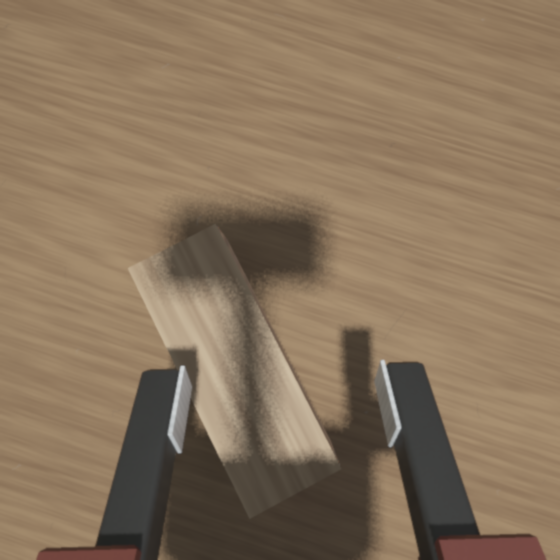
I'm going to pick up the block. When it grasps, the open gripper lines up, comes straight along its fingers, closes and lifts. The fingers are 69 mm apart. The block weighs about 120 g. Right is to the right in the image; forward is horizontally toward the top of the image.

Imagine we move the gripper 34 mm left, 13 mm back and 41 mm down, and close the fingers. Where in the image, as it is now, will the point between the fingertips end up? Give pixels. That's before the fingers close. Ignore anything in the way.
[210, 388]

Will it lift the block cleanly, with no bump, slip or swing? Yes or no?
No

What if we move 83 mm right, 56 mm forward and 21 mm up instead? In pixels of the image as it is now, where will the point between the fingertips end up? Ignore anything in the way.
[540, 207]

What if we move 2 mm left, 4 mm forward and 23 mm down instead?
[278, 355]

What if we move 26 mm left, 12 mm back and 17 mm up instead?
[201, 420]
